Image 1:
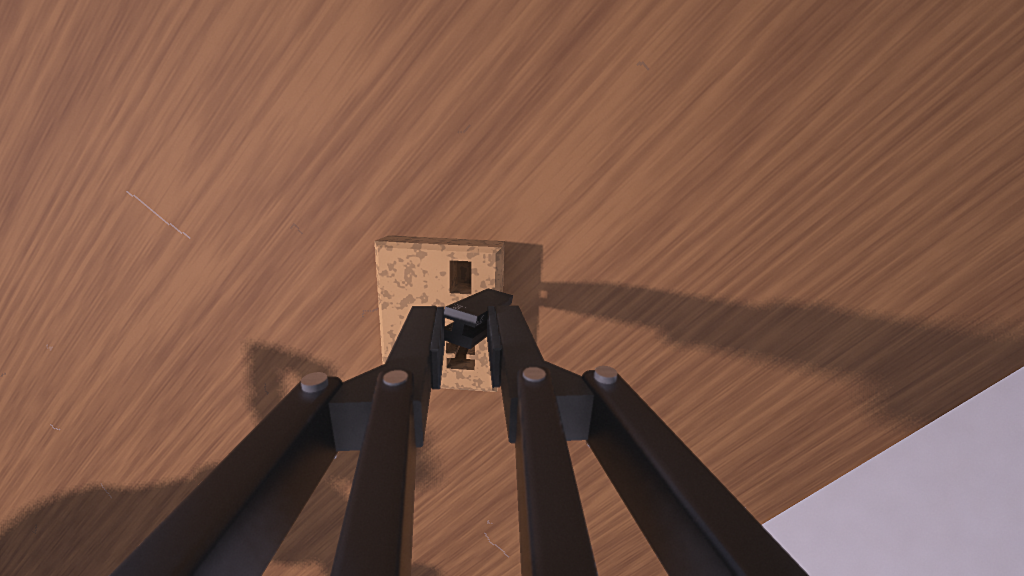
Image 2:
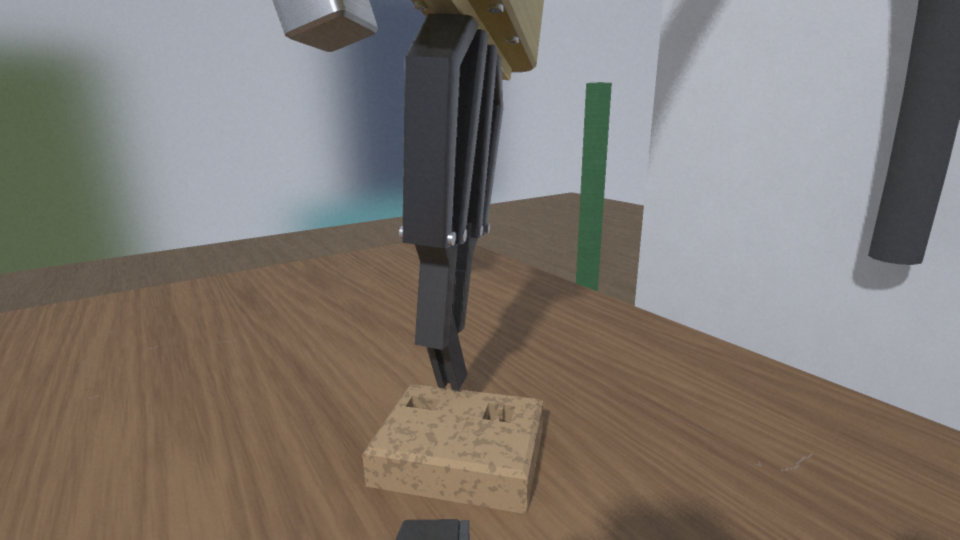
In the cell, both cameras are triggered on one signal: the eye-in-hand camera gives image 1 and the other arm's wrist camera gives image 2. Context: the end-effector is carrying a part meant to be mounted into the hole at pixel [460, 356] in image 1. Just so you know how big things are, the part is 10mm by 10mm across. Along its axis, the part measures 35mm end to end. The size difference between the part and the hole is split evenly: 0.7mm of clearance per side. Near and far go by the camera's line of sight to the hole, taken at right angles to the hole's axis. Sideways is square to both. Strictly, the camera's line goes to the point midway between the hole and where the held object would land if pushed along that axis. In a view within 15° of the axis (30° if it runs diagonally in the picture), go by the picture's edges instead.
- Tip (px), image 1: [497, 304]
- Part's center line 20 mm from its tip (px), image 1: [477, 316]
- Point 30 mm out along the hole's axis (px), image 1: [443, 397]
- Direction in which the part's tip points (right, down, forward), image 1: [0.29, -0.18, 0.94]
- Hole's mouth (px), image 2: [499, 412]
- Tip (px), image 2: [452, 381]
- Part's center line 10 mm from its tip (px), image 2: [448, 363]
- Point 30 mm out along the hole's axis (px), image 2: [499, 345]
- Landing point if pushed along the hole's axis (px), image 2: [453, 386]
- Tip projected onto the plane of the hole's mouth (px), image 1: [498, 302]
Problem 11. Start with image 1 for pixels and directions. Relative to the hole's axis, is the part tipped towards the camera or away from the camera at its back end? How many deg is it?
1 deg towards
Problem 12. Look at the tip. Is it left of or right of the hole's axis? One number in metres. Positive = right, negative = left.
0.006
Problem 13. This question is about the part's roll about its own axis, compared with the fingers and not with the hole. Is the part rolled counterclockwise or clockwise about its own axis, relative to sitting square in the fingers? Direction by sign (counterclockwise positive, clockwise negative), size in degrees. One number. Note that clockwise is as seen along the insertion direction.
-12
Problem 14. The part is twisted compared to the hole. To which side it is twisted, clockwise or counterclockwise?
Clockwise
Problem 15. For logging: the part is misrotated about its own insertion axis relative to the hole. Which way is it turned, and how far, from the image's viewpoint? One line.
clockwise 9 degrees
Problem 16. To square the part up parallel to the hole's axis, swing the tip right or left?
Left
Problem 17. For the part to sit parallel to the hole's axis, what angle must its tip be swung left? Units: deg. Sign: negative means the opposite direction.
15
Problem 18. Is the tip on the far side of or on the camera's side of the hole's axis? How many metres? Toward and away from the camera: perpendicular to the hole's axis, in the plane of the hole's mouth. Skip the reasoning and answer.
0.027 m to the camera's side
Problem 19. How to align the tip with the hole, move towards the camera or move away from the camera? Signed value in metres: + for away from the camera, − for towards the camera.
0.027
